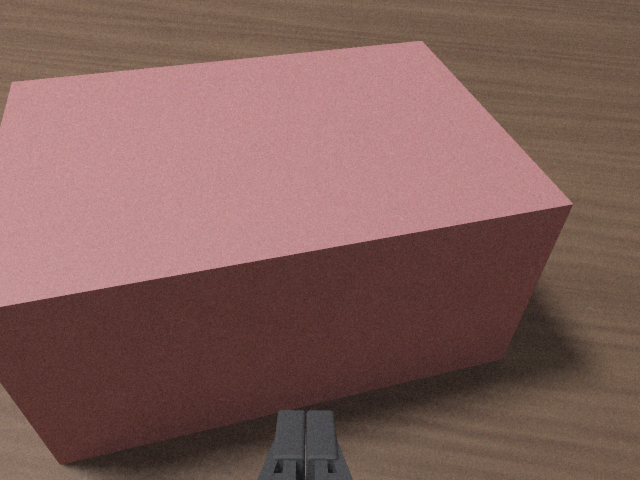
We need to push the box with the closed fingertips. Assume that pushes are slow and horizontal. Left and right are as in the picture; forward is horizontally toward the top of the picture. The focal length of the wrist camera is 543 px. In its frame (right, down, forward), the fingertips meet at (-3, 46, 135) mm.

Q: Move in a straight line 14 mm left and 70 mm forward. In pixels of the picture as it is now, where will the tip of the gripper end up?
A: (268, 231)

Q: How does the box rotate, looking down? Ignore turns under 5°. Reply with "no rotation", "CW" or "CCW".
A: no rotation

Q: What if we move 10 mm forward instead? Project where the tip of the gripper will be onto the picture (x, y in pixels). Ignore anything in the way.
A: (306, 389)

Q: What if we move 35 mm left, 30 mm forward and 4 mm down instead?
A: (187, 333)

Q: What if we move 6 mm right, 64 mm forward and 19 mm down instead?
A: (327, 281)
